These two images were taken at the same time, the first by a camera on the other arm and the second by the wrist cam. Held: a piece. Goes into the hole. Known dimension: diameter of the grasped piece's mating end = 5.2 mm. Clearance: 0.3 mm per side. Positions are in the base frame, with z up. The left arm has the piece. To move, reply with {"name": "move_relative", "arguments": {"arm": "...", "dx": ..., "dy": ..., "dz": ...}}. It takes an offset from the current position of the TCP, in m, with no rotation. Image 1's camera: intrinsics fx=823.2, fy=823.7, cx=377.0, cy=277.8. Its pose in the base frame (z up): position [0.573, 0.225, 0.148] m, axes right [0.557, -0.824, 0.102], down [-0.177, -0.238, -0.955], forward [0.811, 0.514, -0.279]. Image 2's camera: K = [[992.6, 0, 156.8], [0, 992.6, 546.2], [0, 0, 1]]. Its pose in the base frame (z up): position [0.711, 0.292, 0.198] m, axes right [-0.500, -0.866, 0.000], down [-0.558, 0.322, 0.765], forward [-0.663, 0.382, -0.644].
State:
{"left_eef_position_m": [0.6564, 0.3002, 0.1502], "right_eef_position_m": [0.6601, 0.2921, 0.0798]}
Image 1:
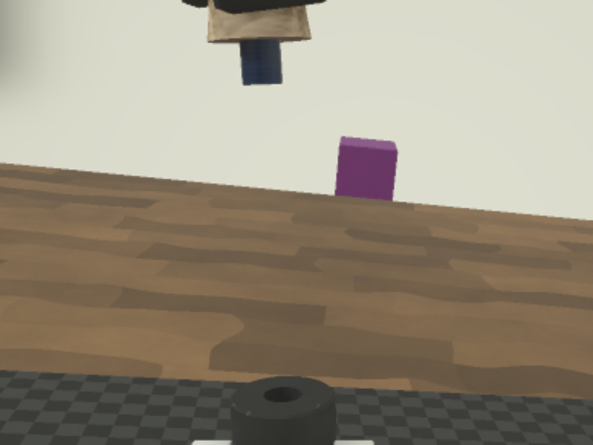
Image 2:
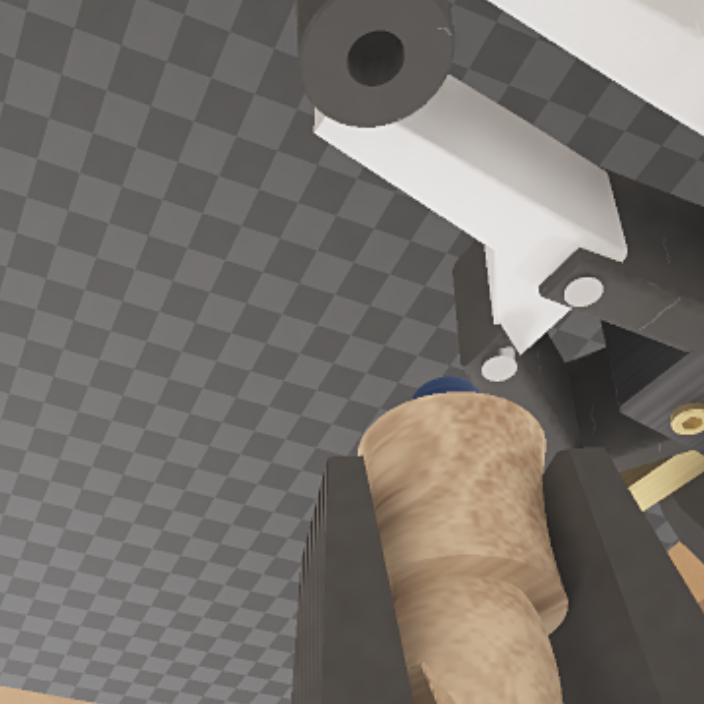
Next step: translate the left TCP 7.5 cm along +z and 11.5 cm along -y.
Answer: {"name": "move_relative", "arguments": {"arm": "left", "dx": 0.0000, "dy": -0.1150, "dz": 0.0750}}

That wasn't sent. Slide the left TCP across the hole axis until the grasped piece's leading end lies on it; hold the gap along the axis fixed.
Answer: {"name": "move_relative", "arguments": {"arm": "left", "dx": 0.0035, "dy": 0.0015, "dz": 0.0000}}
